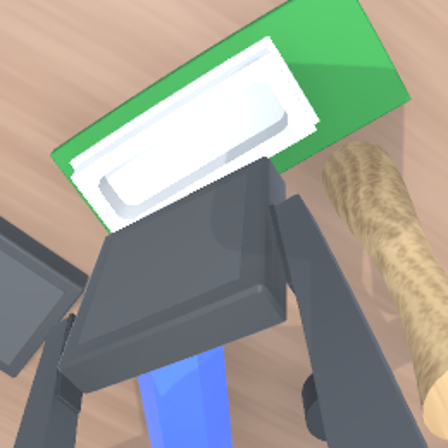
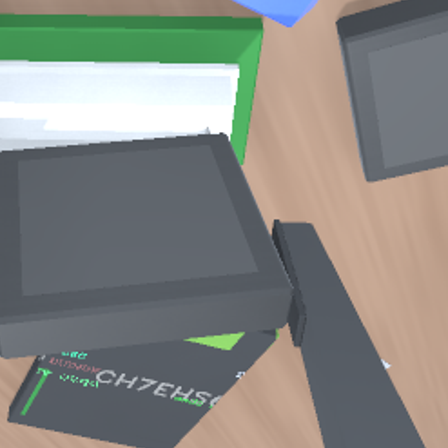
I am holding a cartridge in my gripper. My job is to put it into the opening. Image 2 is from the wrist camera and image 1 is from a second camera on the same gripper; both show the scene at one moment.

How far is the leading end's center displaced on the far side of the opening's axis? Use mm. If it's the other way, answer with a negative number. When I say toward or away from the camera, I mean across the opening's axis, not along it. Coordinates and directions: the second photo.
-10
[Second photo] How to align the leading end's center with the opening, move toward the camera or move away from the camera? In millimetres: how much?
away, 10 mm
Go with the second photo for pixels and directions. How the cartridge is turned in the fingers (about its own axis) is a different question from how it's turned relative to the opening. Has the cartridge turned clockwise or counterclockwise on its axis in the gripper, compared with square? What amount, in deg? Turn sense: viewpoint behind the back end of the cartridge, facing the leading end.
0°
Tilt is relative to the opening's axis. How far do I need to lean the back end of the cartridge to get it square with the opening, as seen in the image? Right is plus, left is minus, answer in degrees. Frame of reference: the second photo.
-9°
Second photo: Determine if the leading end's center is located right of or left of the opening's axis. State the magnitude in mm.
right, 5 mm
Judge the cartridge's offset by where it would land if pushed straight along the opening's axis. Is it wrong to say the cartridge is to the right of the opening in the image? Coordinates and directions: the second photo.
No
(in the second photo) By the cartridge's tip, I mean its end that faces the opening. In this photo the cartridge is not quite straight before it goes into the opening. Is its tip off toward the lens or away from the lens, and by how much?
Away from the lens, 7°
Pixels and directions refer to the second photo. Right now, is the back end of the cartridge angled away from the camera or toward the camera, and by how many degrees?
Toward the camera, 7 degrees
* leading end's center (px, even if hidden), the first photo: [191, 211]
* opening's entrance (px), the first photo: [190, 153]
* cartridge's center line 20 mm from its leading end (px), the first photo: [181, 259]
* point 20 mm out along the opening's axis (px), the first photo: [187, 179]
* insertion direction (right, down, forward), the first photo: [0.07, -0.46, 0.89]
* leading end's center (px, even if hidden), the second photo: [112, 159]
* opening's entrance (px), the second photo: [94, 144]
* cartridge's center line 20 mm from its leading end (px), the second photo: [124, 217]
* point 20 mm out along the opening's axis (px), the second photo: [88, 203]
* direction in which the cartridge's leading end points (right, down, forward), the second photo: [-0.13, -0.63, 0.76]
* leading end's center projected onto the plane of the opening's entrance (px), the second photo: [115, 114]
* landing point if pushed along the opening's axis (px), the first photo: [193, 189]
